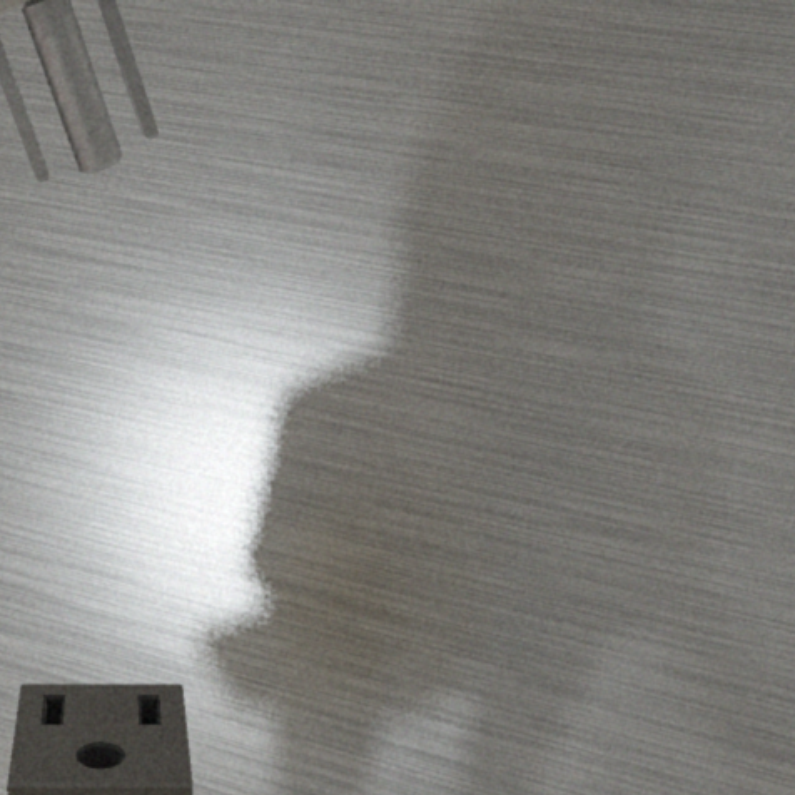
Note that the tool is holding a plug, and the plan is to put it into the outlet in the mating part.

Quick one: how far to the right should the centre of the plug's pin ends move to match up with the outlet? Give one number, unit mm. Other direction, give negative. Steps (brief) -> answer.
Tip at [99, 162], outlet at [100, 730]
Gap along the axis ≈ 68.7 mm
Pushed straight in, it lands at [102, 712]
Its miss has a component of 1.4 px to the right
Scale that way ≈ 7.7 px/mm
Offset = 1.4 / 7.7 = 0.2 mm
Answer: -0.2

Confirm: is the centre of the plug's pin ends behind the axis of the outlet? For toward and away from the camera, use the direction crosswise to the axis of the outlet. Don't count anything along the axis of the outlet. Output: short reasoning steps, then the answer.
Tip at [99, 162], outlet at [100, 730]
Gap along the axis ≈ 68.7 mm
Pushed straight in, it lands at [102, 712]
Its miss has a component of 17.7 px away from the viewer
Scale that way ≈ 4.02 px/mm
Offset = 17.7 / 4.02 = 4.4 mm
Answer: Yes
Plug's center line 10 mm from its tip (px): [66, 67]
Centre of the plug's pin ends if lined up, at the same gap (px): [98, 167]
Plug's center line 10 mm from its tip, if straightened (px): [99, 60]
